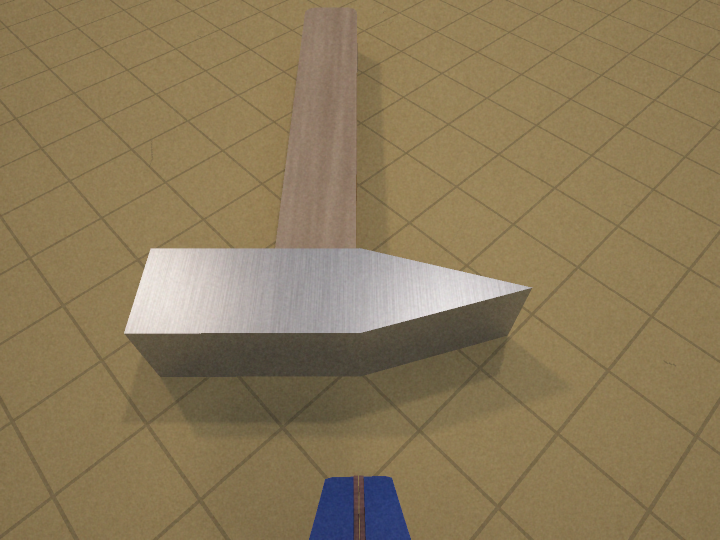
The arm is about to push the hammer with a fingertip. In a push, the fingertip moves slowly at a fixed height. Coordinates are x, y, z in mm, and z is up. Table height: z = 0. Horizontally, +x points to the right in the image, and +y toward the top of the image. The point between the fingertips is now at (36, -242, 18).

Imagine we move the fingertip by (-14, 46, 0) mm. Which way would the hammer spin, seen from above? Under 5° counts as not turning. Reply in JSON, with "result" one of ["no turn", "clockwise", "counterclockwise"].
{"result": "no turn"}
